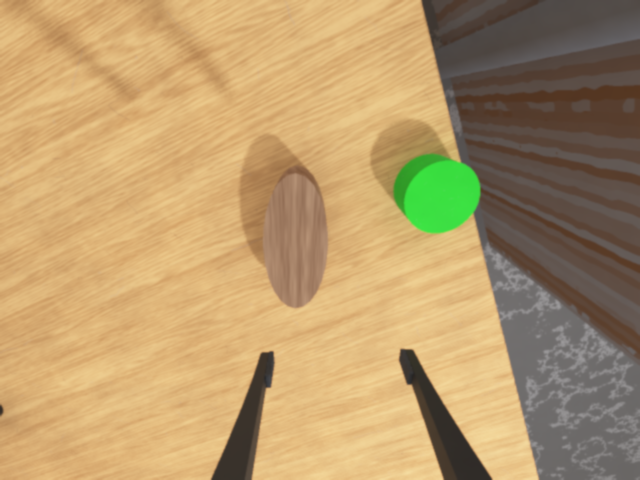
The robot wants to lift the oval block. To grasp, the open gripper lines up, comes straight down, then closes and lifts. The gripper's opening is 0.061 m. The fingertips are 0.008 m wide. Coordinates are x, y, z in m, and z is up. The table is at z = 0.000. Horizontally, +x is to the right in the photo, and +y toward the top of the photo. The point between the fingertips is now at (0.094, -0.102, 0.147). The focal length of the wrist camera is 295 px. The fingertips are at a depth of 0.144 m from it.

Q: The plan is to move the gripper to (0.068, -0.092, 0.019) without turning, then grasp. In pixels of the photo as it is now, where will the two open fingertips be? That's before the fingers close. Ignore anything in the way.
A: (261, 233) and (331, 232)

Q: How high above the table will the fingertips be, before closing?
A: 0.019 m

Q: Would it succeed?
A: Yes.

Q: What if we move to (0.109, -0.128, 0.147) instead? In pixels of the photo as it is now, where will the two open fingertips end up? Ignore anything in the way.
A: (306, 392) and (422, 389)

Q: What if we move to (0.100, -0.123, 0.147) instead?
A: (289, 386) and (407, 384)
